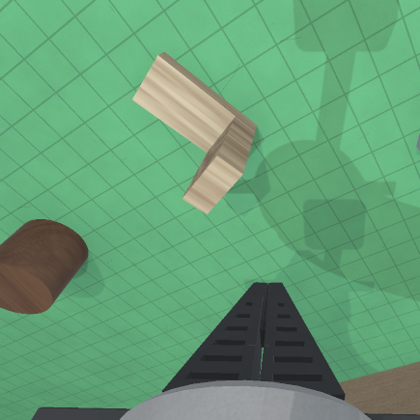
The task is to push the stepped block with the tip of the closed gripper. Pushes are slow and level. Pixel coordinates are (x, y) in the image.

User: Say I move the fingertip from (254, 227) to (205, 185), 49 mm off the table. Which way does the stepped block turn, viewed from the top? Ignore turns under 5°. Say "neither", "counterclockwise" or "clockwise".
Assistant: clockwise
